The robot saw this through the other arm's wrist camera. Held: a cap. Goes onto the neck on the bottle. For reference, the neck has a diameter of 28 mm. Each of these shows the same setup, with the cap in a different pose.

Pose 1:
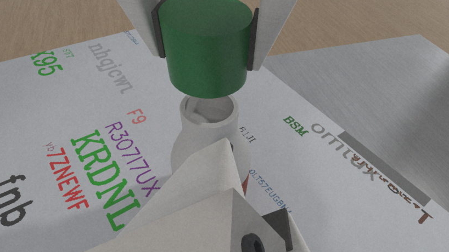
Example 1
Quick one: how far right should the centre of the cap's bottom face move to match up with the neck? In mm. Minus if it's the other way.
0
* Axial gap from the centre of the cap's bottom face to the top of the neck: 18 mm

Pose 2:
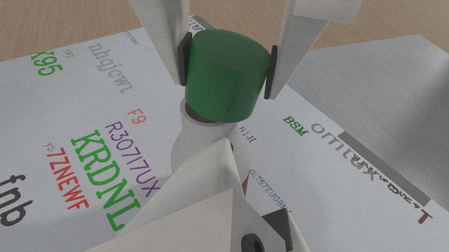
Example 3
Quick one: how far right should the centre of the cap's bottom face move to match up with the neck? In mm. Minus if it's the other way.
-5
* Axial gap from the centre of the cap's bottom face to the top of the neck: 4 mm

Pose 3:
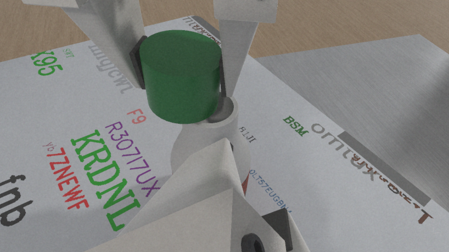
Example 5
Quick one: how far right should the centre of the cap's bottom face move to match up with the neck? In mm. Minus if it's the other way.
12
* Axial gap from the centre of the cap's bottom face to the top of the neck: 1 mm

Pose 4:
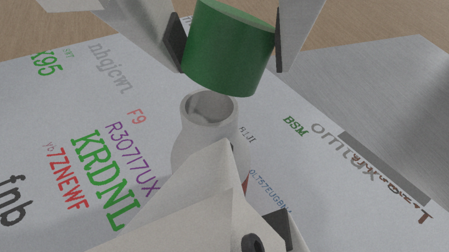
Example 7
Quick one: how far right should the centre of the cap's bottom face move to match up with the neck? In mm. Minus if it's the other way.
-4
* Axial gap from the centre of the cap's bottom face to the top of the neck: 18 mm

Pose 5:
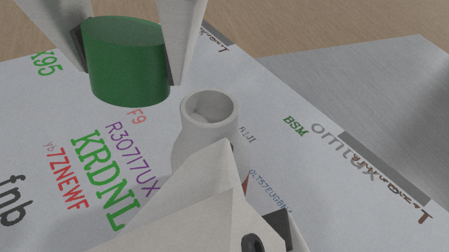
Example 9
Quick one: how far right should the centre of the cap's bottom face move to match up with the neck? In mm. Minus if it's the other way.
32
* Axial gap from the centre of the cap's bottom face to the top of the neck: 7 mm

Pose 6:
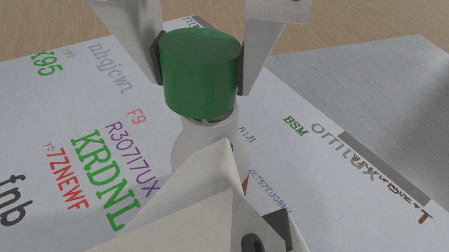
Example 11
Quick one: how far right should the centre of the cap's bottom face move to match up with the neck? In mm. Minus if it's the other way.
4
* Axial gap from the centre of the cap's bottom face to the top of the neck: 4 mm

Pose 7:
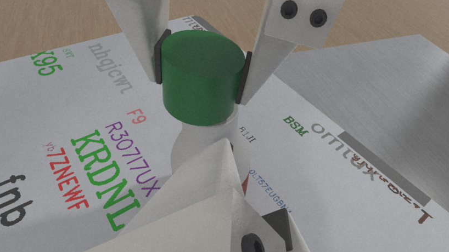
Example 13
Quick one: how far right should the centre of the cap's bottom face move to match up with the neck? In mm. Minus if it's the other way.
5
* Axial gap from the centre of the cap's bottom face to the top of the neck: 3 mm

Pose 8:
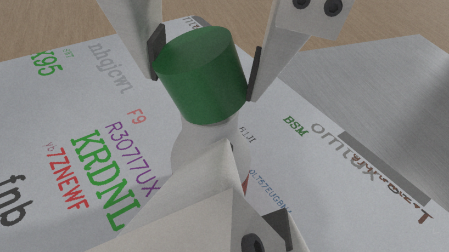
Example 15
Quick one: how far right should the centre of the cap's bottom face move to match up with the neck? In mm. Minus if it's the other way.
-2
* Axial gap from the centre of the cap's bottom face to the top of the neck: 6 mm
